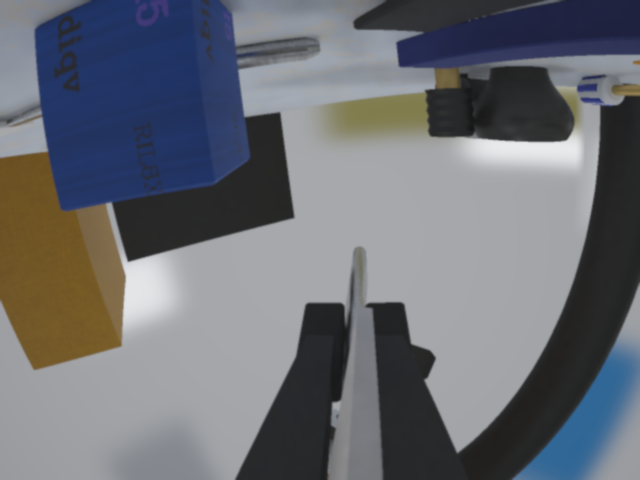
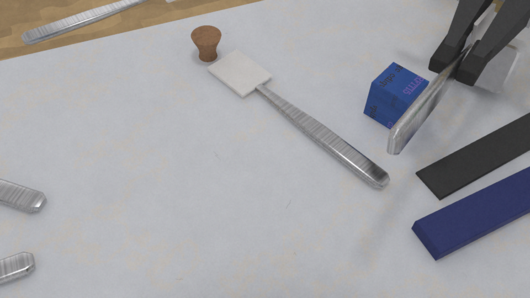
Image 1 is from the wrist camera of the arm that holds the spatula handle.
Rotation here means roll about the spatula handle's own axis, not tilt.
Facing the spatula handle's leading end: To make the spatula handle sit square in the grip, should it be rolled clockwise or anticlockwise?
clockwise
